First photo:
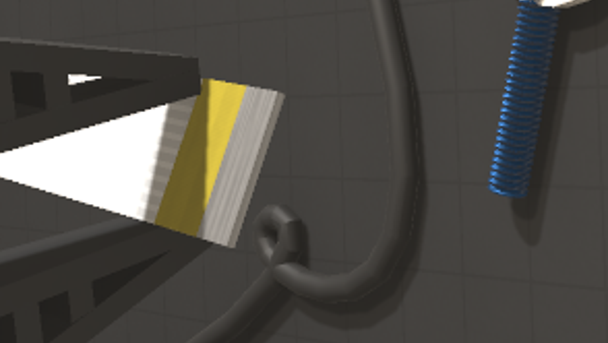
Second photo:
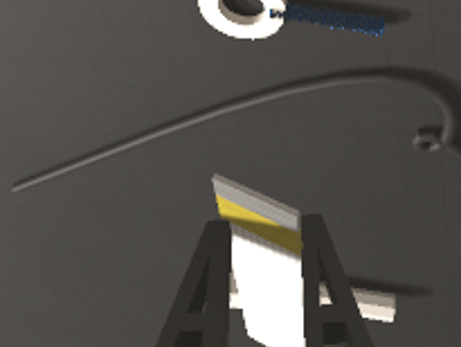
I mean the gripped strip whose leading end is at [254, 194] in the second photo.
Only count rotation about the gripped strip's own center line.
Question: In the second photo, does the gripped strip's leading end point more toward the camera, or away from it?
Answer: toward

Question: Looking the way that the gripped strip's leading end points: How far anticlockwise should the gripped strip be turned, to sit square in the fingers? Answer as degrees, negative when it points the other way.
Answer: -31
